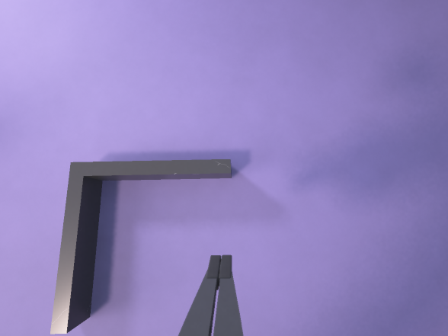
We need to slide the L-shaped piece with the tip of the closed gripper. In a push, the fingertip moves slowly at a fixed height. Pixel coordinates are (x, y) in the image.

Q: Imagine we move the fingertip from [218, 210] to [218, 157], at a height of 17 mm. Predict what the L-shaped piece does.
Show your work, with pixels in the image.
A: In the image, it goes mostly up.
The center of mass is at [121, 205].
The push's line passes right of the center of mass.
Pushing up, right of the center of mass, turns it counterclockwise.
Answer: It slides, and turns counterclockwise by about 10° (seen from above).
